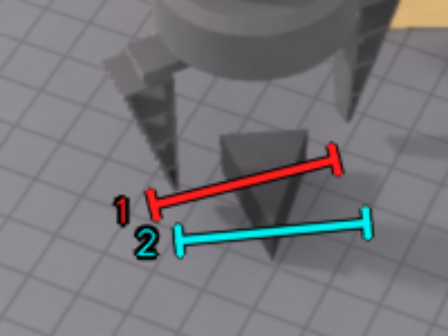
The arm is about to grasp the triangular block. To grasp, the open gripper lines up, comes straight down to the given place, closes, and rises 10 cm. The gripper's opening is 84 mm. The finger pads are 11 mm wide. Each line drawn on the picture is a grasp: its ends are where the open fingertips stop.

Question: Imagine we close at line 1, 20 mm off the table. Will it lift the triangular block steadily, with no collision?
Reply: Yes
